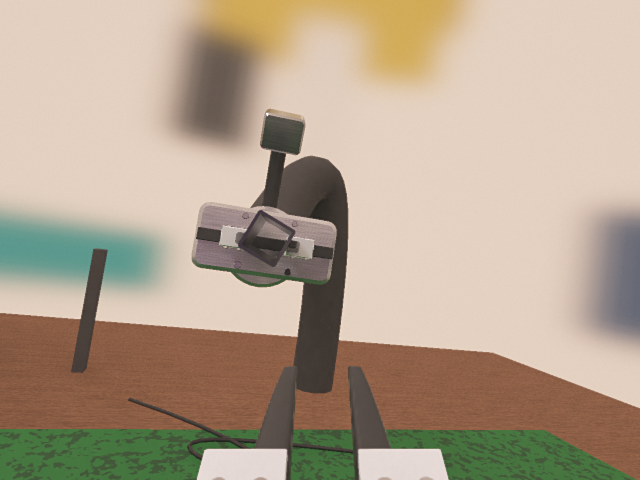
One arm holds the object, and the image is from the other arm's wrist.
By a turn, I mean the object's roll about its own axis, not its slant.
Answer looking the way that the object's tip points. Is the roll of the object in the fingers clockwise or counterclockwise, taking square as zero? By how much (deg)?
22° counterclockwise
